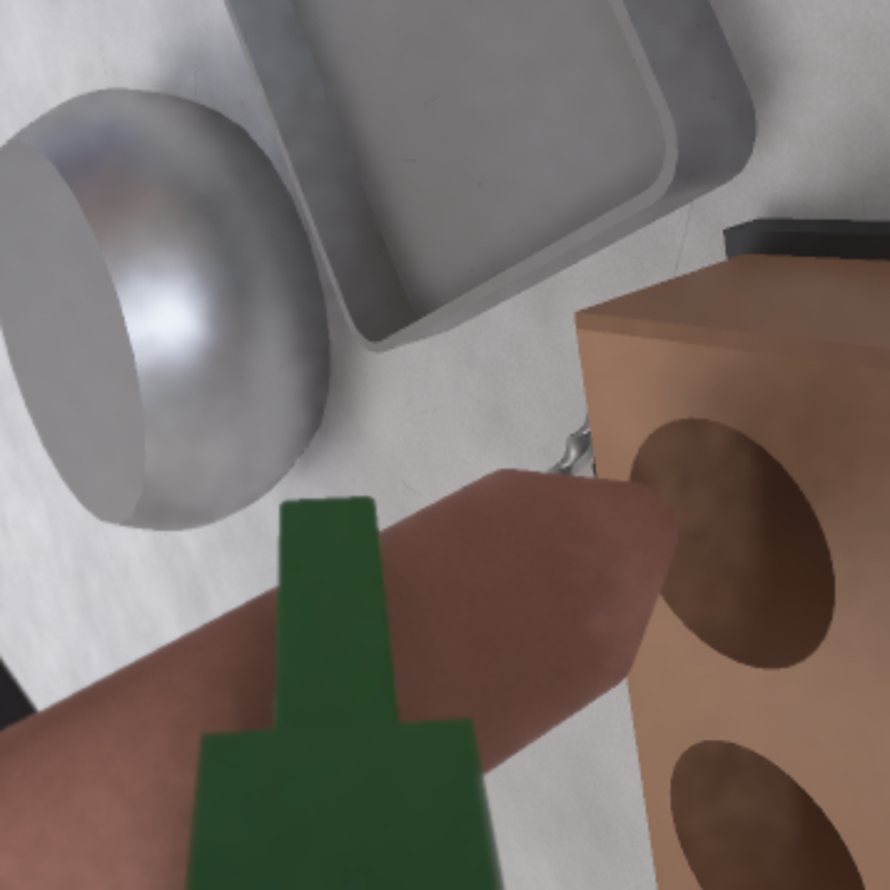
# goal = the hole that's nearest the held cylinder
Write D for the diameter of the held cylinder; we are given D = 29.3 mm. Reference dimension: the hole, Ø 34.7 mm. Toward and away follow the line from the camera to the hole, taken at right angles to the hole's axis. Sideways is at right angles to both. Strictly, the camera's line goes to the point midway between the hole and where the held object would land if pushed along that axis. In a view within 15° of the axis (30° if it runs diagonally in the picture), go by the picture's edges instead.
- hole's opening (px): (723, 543)
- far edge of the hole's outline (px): (650, 577)

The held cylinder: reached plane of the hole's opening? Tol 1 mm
no
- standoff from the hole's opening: 9.5 mm
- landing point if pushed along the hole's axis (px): (699, 494)
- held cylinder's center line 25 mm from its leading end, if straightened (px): (501, 588)

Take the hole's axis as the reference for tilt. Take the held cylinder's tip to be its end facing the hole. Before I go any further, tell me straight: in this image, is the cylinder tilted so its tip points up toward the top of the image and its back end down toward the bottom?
Yes

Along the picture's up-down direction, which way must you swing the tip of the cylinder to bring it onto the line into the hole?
Downward

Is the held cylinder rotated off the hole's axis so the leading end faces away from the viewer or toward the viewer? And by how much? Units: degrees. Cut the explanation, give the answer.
4° toward

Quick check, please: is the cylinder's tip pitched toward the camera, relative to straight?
Yes

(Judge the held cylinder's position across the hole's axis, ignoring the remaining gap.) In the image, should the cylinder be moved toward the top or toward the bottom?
Bottom

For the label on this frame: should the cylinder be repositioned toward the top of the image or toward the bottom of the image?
Bottom
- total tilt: 6°
